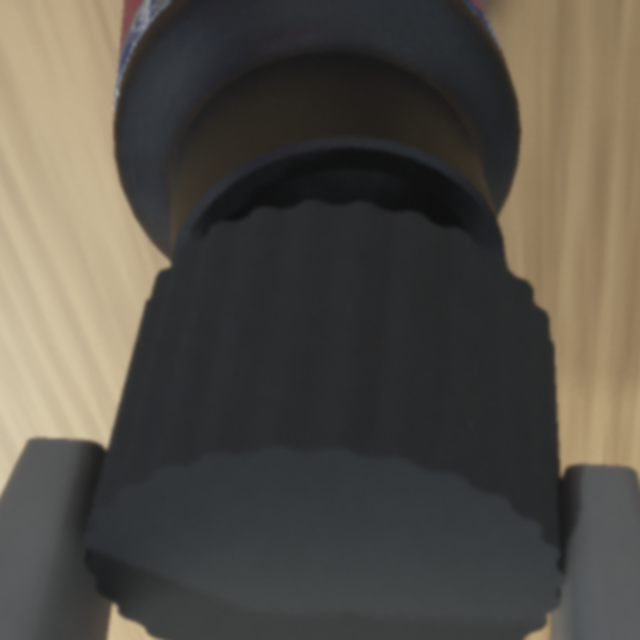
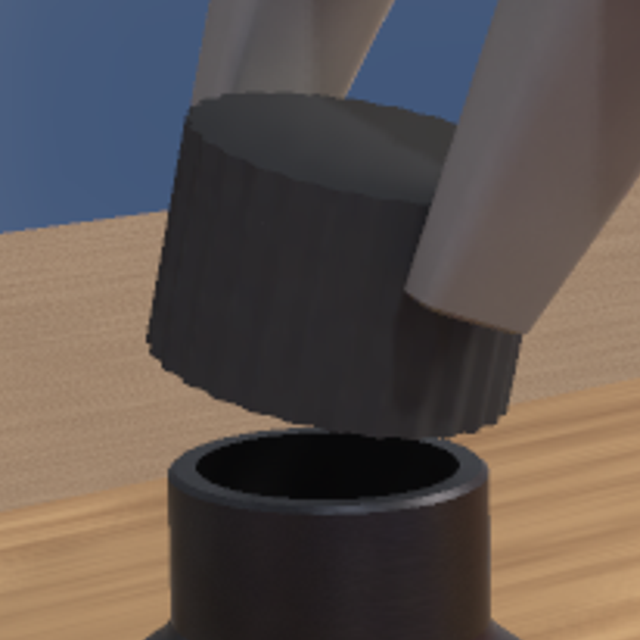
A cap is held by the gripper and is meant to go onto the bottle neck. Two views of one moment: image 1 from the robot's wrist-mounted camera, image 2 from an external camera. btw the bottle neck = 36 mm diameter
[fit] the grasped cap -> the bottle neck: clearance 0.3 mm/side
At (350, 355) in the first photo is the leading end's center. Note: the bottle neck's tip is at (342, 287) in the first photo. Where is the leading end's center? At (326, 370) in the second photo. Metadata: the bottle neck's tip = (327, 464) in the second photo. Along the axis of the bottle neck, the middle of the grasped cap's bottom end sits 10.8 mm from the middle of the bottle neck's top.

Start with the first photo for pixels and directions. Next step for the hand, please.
Tilt the cap's back end 11° to the right and 6° nearer to the camera, pivoting on its leading end. Then slide it straight on.
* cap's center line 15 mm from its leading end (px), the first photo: (338, 478)
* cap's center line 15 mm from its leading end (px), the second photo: (350, 243)
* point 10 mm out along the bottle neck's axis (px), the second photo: (325, 377)
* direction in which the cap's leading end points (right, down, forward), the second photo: [-0.15, 0.95, 0.27]
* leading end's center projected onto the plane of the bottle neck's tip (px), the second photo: (328, 465)
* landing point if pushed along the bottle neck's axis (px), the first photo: (340, 287)
